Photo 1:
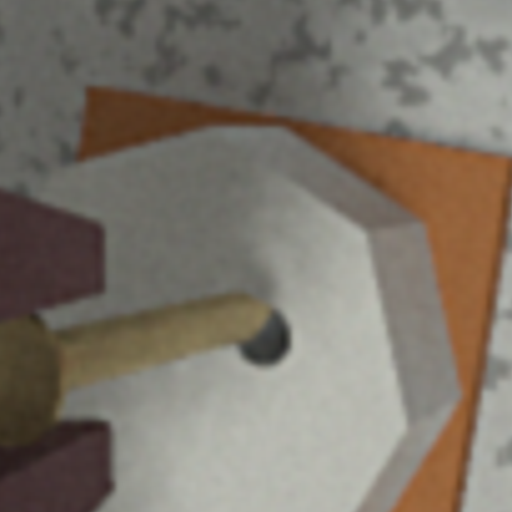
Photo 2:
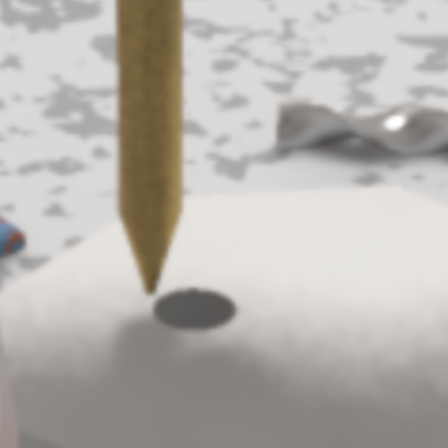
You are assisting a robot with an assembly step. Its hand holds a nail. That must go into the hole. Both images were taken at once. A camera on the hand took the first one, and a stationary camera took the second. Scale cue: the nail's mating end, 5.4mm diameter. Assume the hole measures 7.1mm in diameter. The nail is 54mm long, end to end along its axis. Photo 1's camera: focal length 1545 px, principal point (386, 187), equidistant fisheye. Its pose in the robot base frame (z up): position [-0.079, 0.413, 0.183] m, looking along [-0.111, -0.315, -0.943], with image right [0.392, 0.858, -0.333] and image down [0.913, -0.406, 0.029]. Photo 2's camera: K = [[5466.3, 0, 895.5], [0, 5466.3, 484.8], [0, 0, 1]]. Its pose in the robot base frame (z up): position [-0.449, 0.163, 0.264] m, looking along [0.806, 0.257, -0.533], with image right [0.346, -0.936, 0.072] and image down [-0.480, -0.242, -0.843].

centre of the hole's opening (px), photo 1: (262, 336)
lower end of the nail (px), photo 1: (269, 308)
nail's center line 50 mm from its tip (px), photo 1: (22, 370)
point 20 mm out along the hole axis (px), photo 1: (181, 359)
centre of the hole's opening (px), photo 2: (194, 309)
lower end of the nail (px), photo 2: (150, 292)
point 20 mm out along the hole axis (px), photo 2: (195, 101)
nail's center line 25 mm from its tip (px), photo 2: (149, 29)
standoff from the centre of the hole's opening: 2.0 mm
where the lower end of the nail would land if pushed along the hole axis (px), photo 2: (150, 313)
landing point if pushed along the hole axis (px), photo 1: (277, 306)
